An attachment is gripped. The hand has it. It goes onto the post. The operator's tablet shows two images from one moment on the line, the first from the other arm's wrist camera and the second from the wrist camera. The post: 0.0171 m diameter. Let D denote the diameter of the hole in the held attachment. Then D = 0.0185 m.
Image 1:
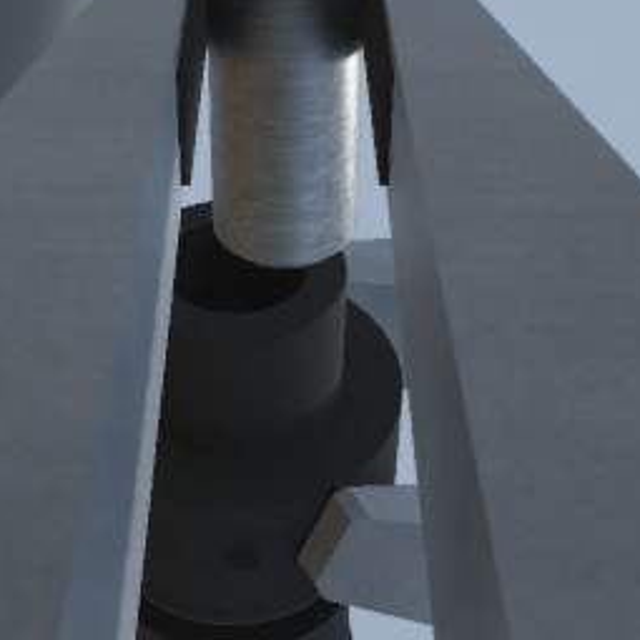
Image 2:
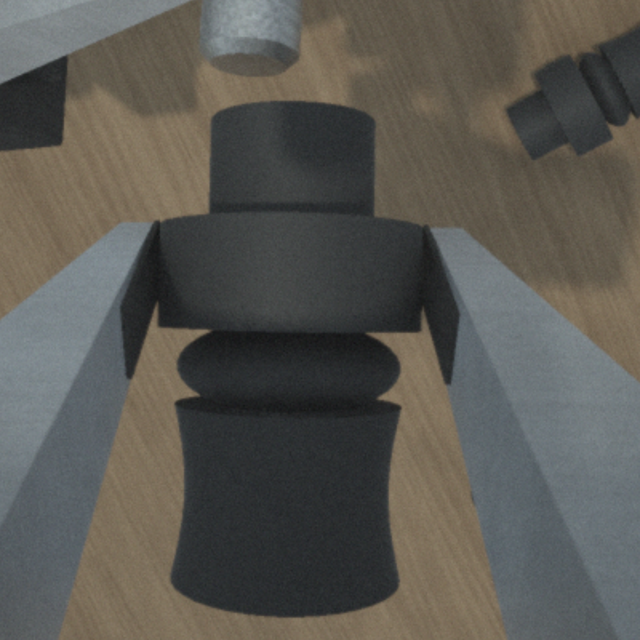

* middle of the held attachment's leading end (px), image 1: (235, 264)
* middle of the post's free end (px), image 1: (285, 235)
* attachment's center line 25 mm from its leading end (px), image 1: (234, 411)
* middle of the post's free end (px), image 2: (248, 65)
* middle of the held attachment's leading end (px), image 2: (293, 121)
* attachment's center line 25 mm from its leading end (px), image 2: (290, 266)
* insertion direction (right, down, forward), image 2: [0.06, -1.00, 0.05]
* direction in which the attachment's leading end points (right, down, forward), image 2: [0.02, -1.00, 0.05]
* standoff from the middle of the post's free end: 8.4 mm
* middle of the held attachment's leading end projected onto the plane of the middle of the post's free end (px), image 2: (296, 73)
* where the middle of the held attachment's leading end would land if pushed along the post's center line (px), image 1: (234, 207)
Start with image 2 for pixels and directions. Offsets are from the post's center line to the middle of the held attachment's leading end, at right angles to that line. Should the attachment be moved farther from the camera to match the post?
No
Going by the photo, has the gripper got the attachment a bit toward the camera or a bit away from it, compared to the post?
A bit away from the camera, 2.3 mm.
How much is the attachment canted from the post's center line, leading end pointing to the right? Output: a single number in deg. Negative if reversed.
-3
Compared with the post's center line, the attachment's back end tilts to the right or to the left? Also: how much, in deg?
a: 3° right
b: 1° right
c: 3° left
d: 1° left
a
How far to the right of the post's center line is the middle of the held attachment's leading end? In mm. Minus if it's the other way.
8.2
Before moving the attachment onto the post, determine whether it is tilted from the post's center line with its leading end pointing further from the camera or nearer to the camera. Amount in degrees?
0°
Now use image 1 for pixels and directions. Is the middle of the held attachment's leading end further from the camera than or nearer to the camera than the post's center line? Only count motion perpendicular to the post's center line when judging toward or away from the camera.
further
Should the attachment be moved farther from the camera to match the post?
No
